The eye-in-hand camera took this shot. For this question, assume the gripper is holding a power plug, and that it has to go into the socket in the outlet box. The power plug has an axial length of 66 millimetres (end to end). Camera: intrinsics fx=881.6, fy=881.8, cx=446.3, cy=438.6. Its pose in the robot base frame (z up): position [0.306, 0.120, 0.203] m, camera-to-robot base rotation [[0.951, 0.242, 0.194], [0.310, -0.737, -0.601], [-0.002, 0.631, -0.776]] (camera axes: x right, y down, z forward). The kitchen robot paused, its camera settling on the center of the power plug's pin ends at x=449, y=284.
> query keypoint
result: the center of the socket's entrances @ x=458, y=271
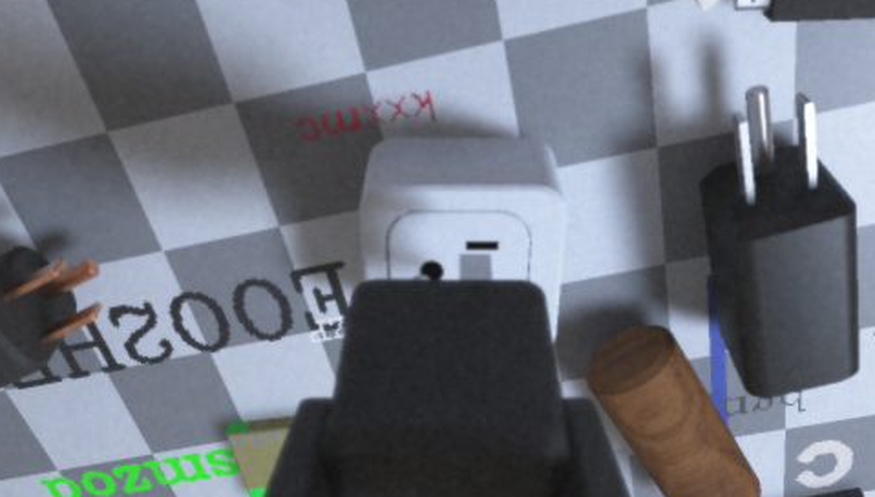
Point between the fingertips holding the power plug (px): x=446, y=417
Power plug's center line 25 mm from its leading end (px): x=448, y=351
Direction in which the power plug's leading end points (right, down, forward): [0.01, -0.63, 0.78]
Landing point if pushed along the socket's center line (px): x=449, y=252
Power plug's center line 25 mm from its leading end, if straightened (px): x=449, y=351
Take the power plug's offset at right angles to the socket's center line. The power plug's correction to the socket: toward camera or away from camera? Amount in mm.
Away from camera, 4.8 mm.
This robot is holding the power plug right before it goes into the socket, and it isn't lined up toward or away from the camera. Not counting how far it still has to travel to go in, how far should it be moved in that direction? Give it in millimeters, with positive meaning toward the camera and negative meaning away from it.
-4.8 mm
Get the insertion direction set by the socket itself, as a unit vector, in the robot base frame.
[0.00, 0.00, -1.00]
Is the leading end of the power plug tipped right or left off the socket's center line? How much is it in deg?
0°
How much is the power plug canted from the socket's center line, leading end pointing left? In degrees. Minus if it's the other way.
0
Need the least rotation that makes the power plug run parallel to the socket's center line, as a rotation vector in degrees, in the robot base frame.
[0, 0, 0]
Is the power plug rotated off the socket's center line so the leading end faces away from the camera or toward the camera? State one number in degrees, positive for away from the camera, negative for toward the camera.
0
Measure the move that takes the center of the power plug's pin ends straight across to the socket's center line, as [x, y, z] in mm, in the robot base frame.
[3.4, -3.9, 0.0]
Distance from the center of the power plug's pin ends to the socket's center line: 5.2 mm
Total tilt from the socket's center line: 0°
